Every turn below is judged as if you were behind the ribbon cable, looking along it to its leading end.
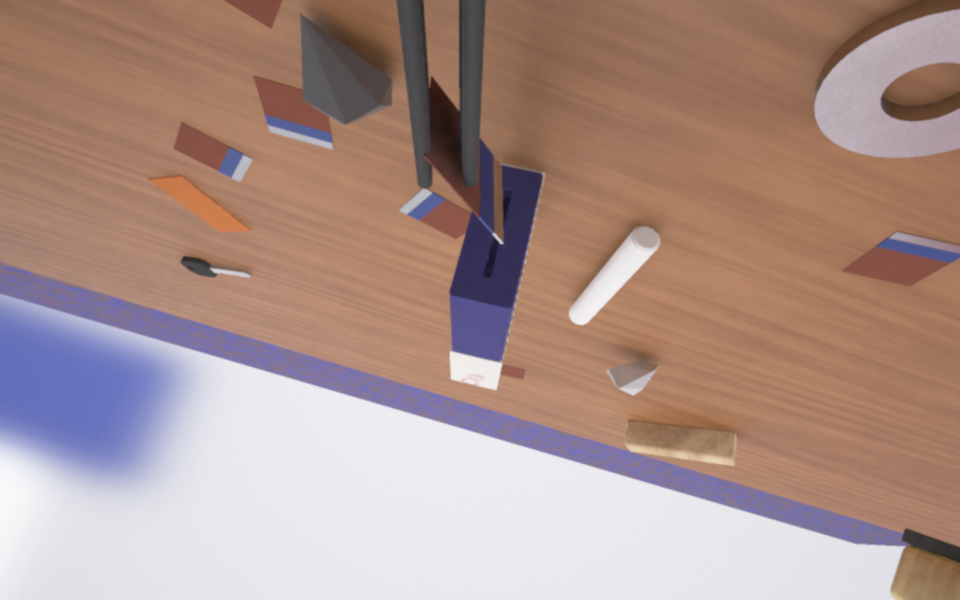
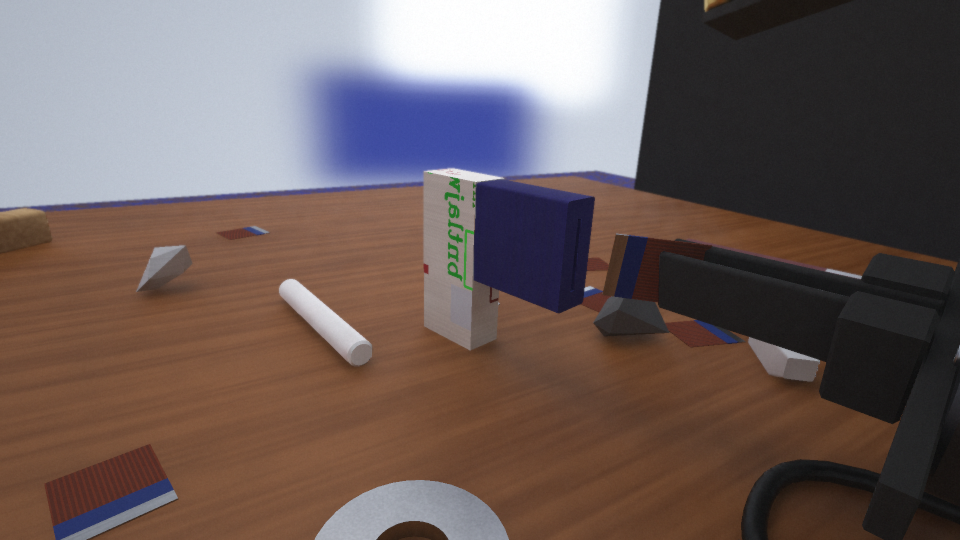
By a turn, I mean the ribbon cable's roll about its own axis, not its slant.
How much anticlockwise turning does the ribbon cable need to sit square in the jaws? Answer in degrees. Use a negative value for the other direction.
4

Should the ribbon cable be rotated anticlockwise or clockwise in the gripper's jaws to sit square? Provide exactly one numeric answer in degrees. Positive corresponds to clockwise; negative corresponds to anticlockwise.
-4
